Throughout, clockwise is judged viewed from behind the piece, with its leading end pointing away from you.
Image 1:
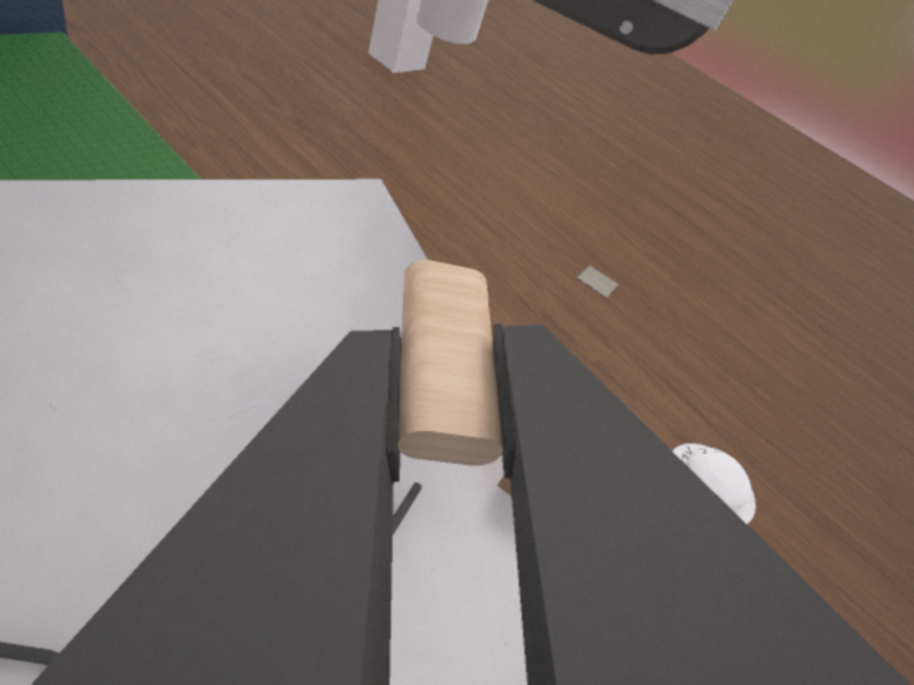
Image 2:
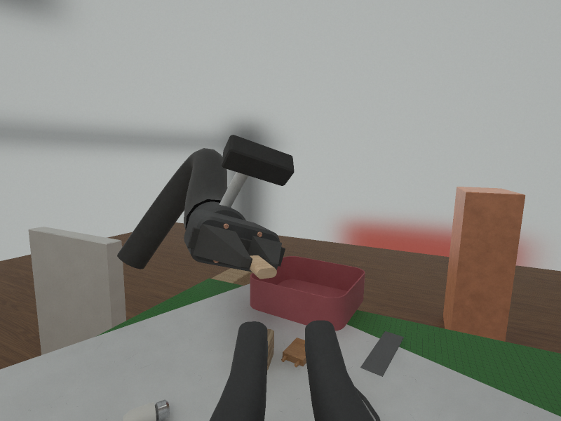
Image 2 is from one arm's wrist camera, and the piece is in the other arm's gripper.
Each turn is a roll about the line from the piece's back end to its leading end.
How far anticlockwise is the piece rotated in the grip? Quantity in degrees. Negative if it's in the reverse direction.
-17
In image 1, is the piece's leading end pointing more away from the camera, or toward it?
Away
